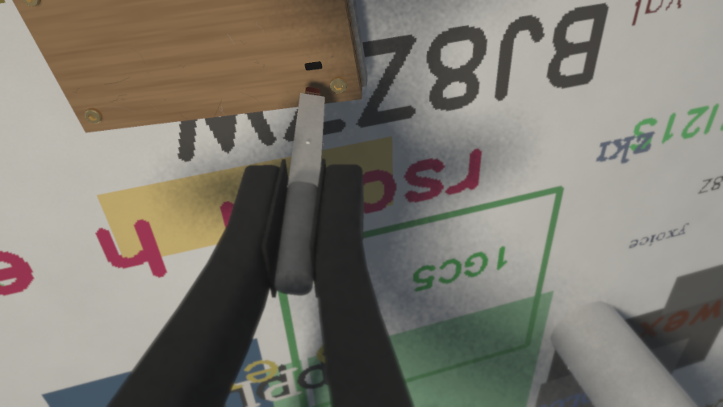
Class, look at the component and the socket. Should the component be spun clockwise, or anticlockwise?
anticlockwise
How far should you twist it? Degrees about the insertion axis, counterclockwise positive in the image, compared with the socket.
+20
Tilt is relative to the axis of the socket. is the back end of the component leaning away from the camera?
no
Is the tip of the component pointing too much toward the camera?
No
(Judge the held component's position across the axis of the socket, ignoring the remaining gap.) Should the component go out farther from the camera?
No
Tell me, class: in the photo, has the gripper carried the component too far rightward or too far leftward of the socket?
It has carried it too far rightward.
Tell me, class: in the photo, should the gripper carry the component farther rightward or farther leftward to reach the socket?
It should carry it farther leftward.
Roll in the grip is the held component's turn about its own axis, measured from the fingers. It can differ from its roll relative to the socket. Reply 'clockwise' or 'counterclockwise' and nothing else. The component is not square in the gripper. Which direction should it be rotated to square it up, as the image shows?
counterclockwise
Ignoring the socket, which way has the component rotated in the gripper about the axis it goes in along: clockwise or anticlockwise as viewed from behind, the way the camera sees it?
clockwise
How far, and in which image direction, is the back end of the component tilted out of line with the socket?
2° to the right
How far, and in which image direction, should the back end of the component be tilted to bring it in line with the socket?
2° to the left
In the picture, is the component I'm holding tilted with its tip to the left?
Yes
